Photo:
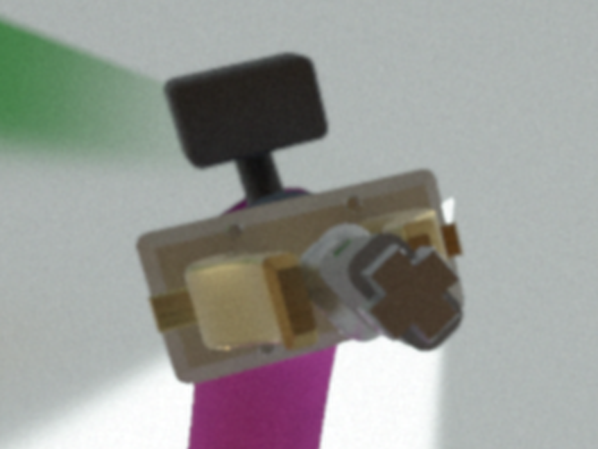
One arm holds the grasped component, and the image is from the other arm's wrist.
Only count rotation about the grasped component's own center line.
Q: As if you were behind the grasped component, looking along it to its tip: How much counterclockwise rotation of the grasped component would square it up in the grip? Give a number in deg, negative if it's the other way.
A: 29
